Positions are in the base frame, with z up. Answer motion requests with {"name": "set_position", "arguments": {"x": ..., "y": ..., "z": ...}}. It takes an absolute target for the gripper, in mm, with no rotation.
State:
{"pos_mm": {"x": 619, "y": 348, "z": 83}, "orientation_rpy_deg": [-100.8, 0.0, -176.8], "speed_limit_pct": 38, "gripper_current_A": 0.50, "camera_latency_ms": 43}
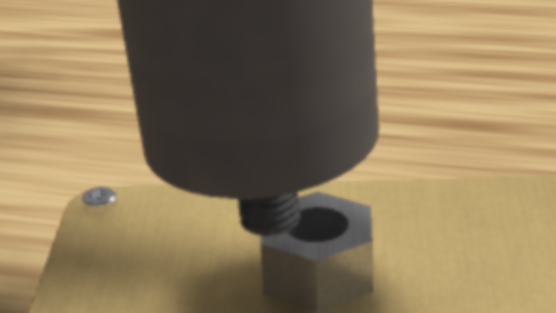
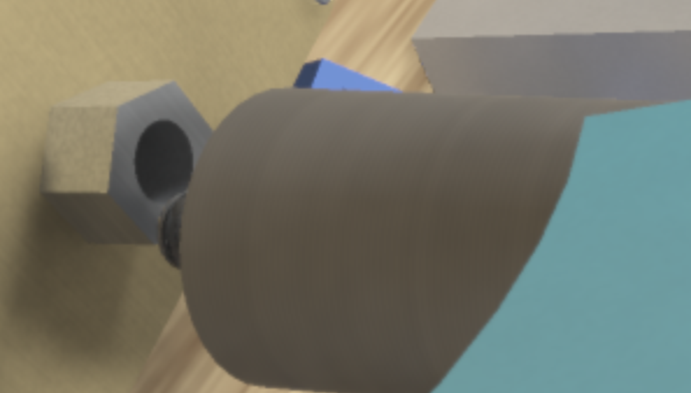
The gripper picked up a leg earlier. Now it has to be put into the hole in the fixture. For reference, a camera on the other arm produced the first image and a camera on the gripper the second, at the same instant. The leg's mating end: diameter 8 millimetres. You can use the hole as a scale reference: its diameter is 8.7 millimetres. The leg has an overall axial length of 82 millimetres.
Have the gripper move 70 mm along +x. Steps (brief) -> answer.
Now at {"x": 619, "y": 348, "z": 83}
Move by {"x": 70, "y": 0, "z": 0}
x: 619 + 70 = 689
y: 348 + 0 = 348
z: 83 + 0 = 83
Answer: {"name": "set_position", "arguments": {"x": 689, "y": 348, "z": 83}}

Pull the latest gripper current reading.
0.50 A
